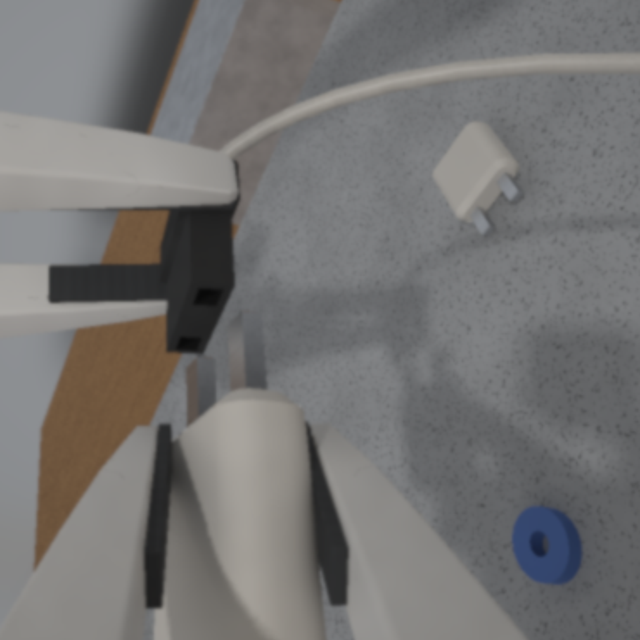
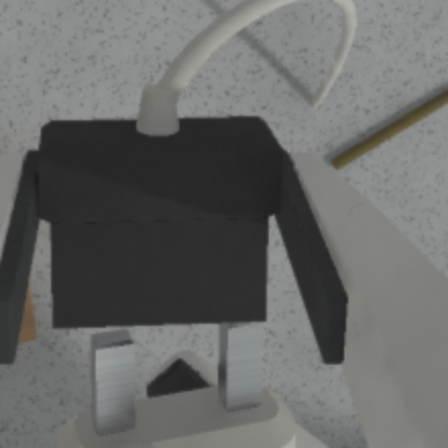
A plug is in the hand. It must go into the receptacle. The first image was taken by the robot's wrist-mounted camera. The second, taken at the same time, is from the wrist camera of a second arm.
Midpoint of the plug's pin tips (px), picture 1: [221, 340]
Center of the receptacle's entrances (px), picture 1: [197, 322]
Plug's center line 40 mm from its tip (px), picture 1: [229, 563]
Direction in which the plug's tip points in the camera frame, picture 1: [-0.02, -0.85, 0.53]
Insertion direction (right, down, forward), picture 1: [-0.02, -0.85, 0.53]
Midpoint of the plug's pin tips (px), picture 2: [178, 326]
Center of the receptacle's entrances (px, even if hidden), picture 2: [157, 309]
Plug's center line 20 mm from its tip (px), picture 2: [177, 436]
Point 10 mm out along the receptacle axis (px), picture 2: [157, 367]
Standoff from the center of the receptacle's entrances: 5.5 mm
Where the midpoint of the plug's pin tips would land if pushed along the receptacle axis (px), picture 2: [178, 294]
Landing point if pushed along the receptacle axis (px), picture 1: [220, 315]
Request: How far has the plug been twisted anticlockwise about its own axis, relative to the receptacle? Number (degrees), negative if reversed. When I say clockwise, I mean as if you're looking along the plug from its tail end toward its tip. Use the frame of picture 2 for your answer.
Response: -11
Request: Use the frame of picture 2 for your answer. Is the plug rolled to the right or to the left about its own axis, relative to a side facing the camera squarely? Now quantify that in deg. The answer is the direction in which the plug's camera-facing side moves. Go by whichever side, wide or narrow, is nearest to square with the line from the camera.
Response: Right, 18°
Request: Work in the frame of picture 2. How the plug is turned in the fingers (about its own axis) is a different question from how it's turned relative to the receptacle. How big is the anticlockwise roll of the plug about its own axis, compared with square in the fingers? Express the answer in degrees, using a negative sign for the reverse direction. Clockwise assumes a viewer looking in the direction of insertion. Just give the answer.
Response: -22
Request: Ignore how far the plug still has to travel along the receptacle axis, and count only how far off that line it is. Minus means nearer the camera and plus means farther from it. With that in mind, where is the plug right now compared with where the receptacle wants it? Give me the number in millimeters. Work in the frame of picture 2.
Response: +4.3 mm
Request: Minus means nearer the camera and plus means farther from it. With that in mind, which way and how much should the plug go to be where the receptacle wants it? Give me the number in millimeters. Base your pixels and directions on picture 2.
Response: -4.3 mm
